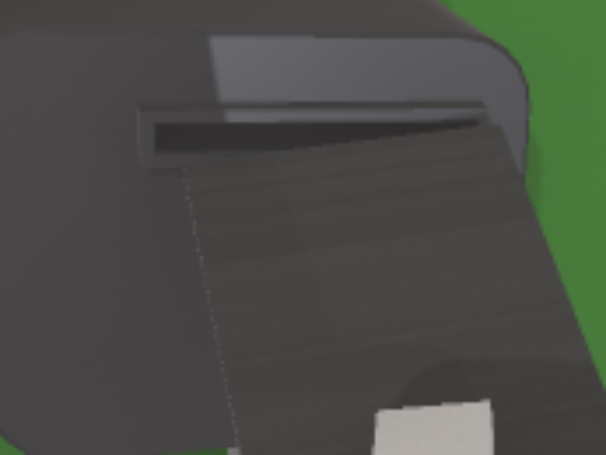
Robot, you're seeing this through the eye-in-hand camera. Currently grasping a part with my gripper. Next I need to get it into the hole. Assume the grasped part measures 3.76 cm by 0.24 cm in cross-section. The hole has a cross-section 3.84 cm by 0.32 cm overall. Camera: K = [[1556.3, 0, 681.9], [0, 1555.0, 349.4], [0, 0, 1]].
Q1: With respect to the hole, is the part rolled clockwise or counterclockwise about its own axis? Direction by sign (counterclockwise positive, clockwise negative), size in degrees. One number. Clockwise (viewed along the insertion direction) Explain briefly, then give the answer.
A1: Across its tip, its midline runs from [182, 170] to [499, 130]
Matched to the hole, that would run from [182, 152] to [497, 147]
So it's rolled about 8° counterclockwise
Answer: +8

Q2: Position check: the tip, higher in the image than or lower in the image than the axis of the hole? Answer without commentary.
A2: Lower

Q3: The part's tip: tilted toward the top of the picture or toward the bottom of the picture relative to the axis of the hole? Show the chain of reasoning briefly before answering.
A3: Tip at [346, 149]
30 mm back along its center line: [401, 333]
If it were straight, that would be at [413, 228]
The difference has a component of 112.4 px toward the bottom of the picture
At about 8.81 px/mm, that's 112.4 / 8.81 = 12.8 mm
Its back end leans asin(12.8 / 30) = 25° that way, so its tip points toward the top of the picture
Answer: Up

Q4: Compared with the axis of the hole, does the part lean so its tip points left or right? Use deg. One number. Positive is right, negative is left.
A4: +3

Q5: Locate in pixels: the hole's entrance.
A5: [324, 137]

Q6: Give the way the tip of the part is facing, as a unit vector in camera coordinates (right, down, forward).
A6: [-0.32, -0.74, 0.59]

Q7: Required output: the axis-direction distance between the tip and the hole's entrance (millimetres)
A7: 3.0

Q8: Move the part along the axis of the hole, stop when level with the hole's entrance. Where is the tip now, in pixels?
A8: [340, 142]
